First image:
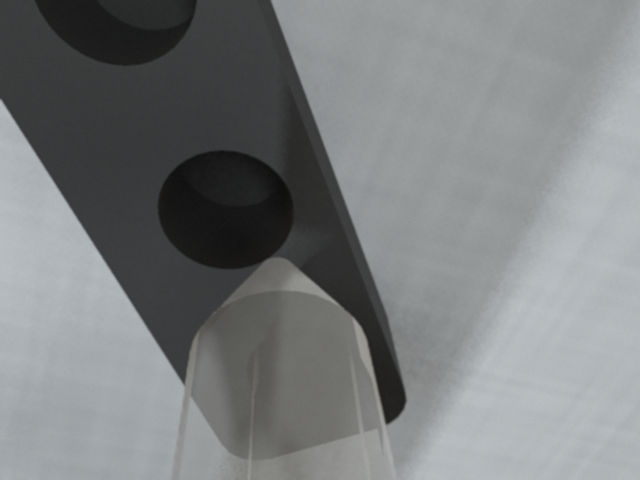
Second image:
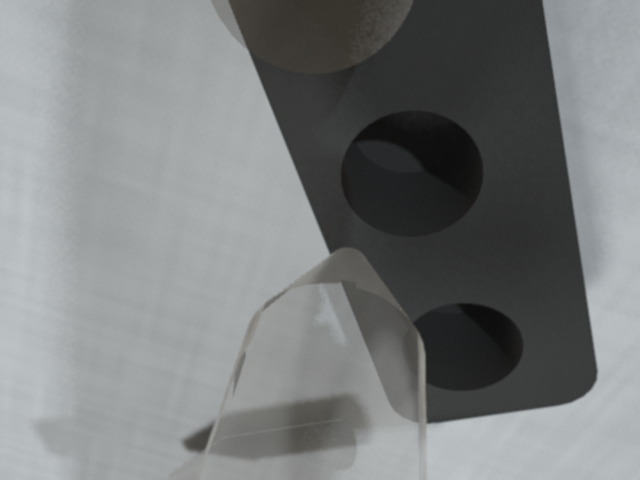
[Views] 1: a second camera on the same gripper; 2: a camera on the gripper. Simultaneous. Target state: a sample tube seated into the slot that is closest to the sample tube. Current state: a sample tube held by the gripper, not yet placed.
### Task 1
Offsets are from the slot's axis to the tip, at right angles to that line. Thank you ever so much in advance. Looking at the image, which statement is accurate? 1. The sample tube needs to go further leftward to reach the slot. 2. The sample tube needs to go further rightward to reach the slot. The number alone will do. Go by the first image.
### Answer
1
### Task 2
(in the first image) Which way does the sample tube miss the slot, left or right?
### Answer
right
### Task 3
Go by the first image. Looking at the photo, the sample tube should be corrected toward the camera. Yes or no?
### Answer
No
